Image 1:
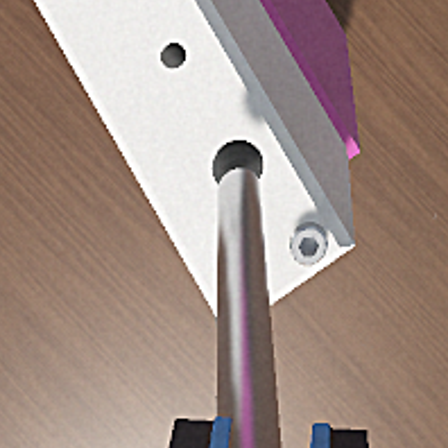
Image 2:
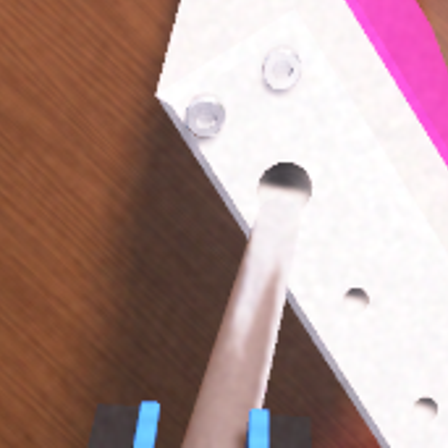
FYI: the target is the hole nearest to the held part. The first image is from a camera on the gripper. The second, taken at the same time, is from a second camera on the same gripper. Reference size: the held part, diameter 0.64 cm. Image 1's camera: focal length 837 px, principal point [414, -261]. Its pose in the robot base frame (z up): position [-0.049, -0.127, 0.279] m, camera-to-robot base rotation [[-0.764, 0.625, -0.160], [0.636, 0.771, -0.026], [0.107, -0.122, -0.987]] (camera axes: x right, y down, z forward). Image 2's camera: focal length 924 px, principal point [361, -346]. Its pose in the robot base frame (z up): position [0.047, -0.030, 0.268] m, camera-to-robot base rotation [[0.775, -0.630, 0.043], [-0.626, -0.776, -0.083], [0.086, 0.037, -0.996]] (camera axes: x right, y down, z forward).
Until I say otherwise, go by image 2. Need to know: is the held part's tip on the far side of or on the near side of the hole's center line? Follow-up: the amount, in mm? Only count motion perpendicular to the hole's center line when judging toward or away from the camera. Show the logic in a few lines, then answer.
Image 2: tip at [278, 219], hole at [284, 189]
Image 1: tip at [238, 186], hole at [237, 166]
Let g be the gap along the axis, d the offset away from image 2's camera, and s the offset to the right in image 2
s ≈ -0.9 mm
In image 2 it looks 3.7 mm out along the axis: 0.53 g + 0.85 d = 3.7
In image 1 it looks 2.7 mm out along the axis: 0.35 g - 0.91 d + 0.24 s = 2.7
Solving: g = 7.5 mm, d = -0.3 mm
=> near side, 0.3 mm

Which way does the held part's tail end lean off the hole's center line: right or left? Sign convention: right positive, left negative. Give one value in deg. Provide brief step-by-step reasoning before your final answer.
Tip at [278, 219]
30 mm back along its center line: [244, 347]
If it were straight, that would be at [277, 399]
The difference has a component of 33.3 px left
At about 9.29 px/mm, that's 33.3 / 9.29 = 3.6 mm
Its tail end leans asin(3.6 / 30) = 7° that way, so its tip points right
=> -7

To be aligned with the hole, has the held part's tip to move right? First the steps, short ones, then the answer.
Tip at [278, 219], hole at [284, 189]
Gap along the axis ≈ 7.5 mm
Pushed straight in, it lands at [278, 187]
Its miss has a component of 6.2 px left
Scale that way ≈ 6.75 px/mm
Offset = 6.2 / 6.75 = 0.9 mm
=> yes

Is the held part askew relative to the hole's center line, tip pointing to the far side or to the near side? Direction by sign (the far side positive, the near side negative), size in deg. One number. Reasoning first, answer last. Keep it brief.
If it were straight, the held part would be seen about 34° from end-on
It's seen about 24° from end-on
Its tail end leans 34 - 24 = 10° to the near side, so its tip points to the far side
=> 10

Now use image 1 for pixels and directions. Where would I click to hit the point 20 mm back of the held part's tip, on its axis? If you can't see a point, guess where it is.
[242, 275]

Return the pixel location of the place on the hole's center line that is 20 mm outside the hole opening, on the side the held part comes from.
[223, 221]

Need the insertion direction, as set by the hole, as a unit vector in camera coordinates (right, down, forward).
[-0.11, 0.12, 0.99]

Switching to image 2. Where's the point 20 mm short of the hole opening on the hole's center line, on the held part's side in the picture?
[285, 285]

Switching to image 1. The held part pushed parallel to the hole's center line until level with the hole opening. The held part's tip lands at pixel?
[243, 167]

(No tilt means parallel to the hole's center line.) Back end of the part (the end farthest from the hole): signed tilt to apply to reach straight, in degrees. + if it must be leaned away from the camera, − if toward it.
-8°

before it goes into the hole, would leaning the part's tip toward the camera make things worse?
yes
